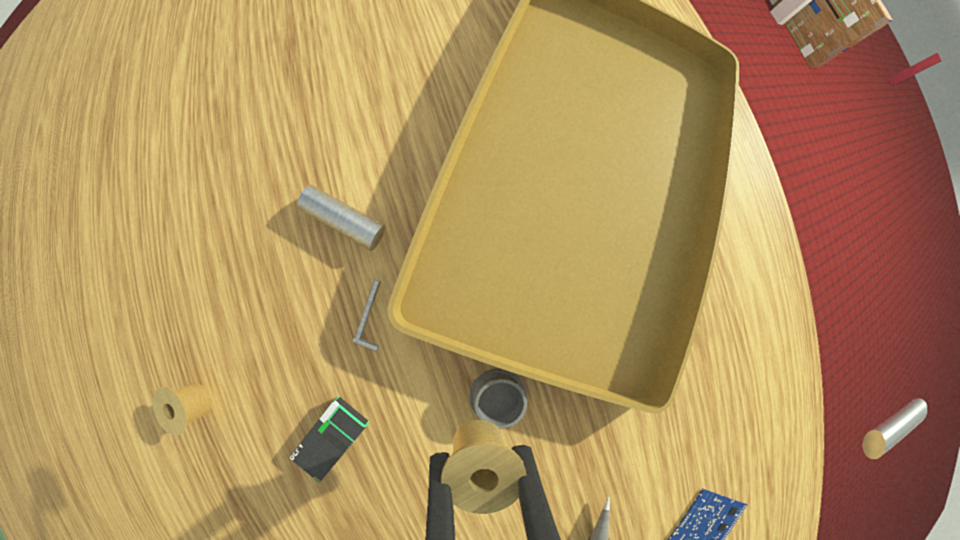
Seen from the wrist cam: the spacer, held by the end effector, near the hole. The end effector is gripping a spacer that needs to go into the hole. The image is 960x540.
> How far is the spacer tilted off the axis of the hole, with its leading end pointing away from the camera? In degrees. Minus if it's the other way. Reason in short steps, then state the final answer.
If it were straight, the spacer would be seen about 23° from end-on
It's seen about 25° from end-on
Its rear end leans 25 - 23 = 2° further from the camera, so its leading end points nearer to the camera
Answer: -2
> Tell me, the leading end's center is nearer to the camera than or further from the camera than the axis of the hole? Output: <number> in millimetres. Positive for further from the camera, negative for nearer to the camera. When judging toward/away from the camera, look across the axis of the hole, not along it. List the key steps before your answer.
Leading end at (478, 443), hole at (501, 404)
Gap along the axis ≈ 31.5 mm
Pushed straight in, it lands at (474, 417)
Its miss has a component of 6.3 px further from the camera
Scale that way ≈ 1.98 px/mm
Offset = 6.3 / 1.98 = 3.2 mm
Answer: 3.2
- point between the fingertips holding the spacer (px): (480, 456)
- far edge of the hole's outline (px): (506, 424)
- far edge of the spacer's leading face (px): (484, 464)
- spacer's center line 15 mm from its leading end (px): (481, 460)
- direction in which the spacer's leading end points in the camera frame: [-0.08, 0.03, 1.00]
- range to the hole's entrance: 18.0 cm
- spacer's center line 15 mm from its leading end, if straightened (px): (481, 458)
